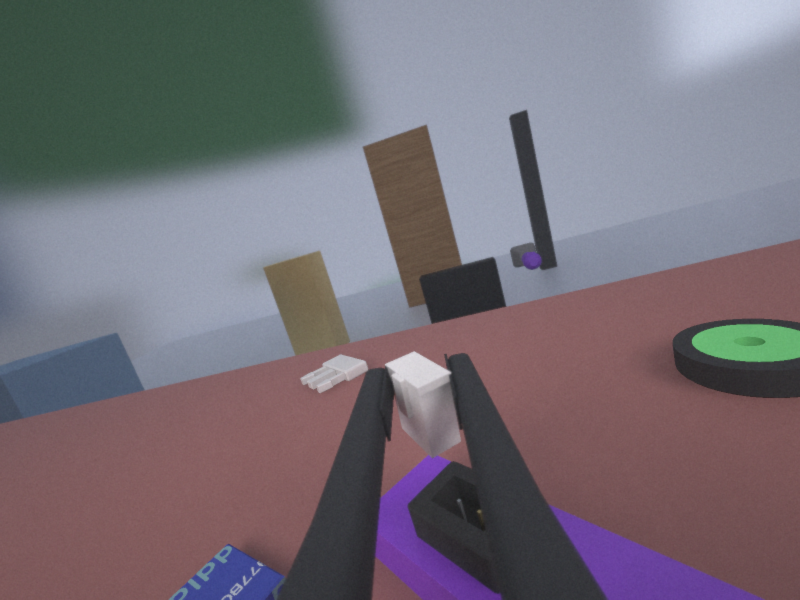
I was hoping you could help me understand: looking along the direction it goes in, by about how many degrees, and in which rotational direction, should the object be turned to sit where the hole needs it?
14° counterclockwise
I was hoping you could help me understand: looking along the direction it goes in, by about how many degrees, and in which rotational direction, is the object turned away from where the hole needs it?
14° clockwise
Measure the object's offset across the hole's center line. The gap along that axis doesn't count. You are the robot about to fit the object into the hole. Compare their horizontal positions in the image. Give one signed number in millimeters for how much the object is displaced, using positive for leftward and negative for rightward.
+4 mm
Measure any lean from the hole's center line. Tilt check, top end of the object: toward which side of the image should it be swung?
Left
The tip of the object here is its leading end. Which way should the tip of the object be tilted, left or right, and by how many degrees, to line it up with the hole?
Right, 4 degrees
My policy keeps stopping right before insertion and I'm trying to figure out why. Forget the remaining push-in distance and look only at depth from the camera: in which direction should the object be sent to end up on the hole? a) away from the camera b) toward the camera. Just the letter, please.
b
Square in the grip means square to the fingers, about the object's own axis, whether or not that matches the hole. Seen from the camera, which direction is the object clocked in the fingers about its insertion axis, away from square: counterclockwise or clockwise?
counterclockwise
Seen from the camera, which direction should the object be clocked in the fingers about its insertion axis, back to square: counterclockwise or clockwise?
clockwise
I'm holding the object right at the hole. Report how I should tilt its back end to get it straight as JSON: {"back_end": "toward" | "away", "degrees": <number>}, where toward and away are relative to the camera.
{"back_end": "away", "degrees": 5}
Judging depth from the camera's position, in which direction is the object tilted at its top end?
Toward the camera's position
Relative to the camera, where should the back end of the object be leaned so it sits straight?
Away from the camera
